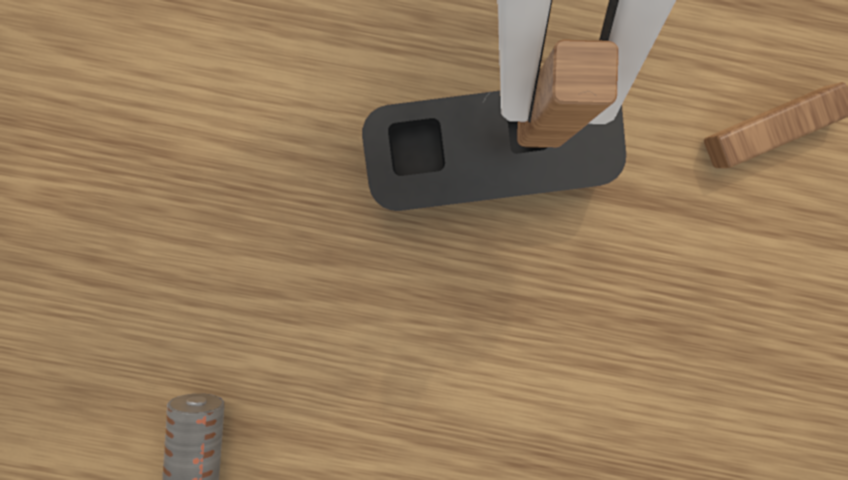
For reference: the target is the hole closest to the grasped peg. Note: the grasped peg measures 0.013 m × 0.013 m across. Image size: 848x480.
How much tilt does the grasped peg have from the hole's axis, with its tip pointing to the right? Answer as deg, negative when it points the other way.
1

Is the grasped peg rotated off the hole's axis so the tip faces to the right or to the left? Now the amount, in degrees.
1° right

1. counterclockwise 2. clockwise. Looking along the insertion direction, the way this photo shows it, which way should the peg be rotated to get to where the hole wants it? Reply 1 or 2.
1

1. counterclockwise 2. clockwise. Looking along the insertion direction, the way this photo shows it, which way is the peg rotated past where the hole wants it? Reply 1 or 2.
2

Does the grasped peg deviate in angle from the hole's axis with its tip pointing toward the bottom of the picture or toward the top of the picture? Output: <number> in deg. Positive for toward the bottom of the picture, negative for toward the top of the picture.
7

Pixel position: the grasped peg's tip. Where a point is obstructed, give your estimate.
(540, 124)

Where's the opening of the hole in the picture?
(528, 133)

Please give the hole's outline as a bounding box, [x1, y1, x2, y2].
[506, 111, 548, 154]

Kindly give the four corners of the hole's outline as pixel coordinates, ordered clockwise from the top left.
(506, 116), (545, 111), (548, 149), (511, 154)

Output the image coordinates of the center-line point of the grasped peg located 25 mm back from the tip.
(559, 102)

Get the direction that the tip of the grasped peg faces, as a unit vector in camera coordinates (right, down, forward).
[0.01, 0.02, 1.00]

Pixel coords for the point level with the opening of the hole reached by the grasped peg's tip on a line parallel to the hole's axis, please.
(518, 134)

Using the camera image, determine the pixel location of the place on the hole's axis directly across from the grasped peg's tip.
(551, 122)

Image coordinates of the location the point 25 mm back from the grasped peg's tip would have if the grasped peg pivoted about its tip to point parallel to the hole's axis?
(561, 114)
